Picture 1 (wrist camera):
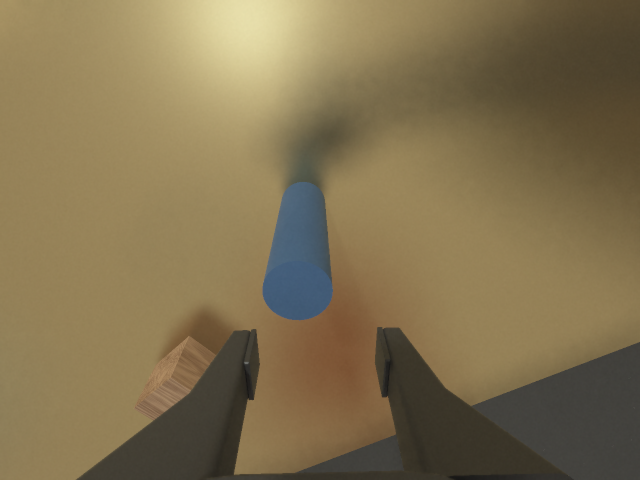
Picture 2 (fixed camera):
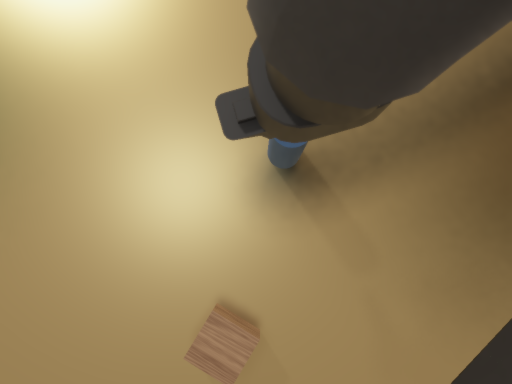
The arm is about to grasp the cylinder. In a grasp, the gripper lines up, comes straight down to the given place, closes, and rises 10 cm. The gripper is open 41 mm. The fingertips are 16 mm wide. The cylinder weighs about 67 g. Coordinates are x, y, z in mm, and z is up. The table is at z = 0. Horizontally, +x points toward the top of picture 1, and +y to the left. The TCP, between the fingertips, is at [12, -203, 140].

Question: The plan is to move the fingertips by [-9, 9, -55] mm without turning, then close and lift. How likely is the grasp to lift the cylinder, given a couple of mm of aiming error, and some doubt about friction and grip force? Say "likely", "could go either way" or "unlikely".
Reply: could go either way
